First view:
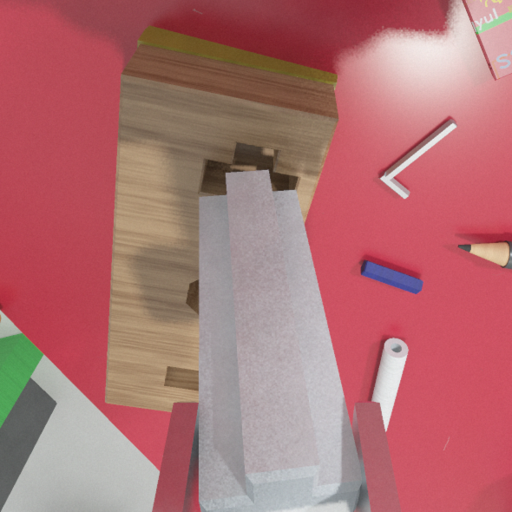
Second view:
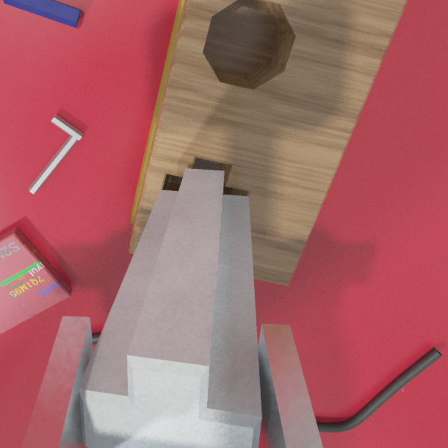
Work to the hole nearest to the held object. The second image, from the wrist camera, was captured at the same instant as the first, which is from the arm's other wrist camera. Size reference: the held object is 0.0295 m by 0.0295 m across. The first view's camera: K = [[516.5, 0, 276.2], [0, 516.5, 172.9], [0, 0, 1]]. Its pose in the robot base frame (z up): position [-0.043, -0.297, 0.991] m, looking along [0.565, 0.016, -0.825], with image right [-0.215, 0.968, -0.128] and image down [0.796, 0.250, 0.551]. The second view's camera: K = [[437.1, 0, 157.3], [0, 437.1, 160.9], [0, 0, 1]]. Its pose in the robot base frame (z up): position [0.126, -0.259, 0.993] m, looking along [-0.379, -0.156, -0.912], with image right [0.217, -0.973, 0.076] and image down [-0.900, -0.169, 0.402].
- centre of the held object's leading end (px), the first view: (248, 206)
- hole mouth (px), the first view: (248, 185)
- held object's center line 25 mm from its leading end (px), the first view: (255, 266)
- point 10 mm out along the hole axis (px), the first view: (246, 205)
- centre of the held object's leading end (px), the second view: (203, 208)
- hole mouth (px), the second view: (202, 199)
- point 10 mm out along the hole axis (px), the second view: (204, 213)
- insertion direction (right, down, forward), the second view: [0.03, -0.38, 0.92]
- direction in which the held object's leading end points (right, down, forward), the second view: [0.17, -0.33, 0.93]
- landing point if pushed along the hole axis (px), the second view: (201, 196)
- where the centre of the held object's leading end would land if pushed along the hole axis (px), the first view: (250, 188)

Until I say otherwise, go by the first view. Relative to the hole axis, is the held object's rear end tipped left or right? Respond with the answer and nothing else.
right

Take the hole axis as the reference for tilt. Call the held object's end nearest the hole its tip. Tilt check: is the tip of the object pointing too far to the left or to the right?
left

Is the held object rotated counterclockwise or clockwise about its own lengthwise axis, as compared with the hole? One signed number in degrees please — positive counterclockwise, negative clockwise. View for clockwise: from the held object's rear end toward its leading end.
12.5

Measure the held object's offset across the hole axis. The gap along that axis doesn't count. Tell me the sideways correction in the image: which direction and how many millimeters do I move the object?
Left, 0.6 mm

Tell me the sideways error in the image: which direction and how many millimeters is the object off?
Right, 0.6 mm

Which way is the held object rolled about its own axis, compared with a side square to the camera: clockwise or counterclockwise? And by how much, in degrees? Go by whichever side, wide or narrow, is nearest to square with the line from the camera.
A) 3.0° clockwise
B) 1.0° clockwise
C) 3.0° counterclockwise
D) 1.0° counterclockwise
A

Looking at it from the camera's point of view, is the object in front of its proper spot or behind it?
behind

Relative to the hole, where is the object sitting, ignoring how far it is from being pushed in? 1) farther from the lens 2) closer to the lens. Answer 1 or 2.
1

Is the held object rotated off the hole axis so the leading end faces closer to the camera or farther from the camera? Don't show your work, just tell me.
closer

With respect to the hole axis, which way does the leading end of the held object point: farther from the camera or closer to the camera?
closer
